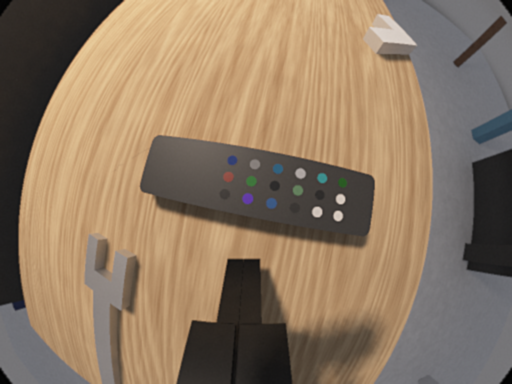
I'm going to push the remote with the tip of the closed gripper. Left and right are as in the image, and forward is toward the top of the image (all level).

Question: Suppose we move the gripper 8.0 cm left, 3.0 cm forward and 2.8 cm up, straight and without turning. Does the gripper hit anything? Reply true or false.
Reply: false

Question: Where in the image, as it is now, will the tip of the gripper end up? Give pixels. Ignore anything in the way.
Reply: (120, 217)
